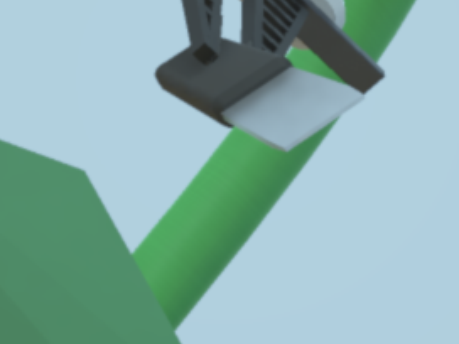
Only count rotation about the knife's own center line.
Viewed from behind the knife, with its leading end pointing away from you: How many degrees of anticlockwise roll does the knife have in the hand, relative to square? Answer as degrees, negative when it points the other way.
+16

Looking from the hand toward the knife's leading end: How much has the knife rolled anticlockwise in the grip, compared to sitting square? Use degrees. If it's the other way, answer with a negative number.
+16

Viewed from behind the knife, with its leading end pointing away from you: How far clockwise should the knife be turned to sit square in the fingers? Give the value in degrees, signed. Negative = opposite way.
+16

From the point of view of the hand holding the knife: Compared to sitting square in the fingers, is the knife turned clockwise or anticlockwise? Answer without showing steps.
Anticlockwise
